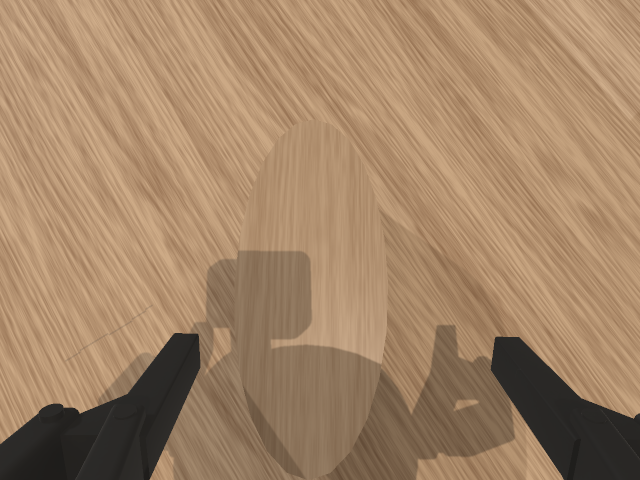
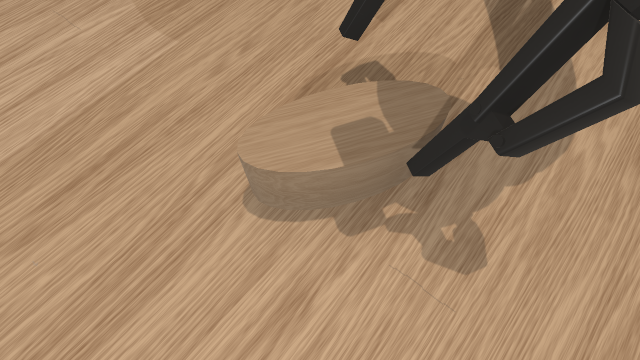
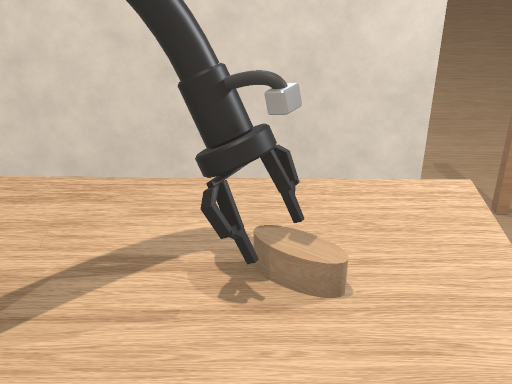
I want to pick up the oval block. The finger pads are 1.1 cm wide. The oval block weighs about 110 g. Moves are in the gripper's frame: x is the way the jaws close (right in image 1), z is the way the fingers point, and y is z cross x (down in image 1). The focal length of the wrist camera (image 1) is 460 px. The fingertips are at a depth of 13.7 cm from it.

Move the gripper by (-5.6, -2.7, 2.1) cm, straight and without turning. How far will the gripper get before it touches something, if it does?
About 3.6 cm
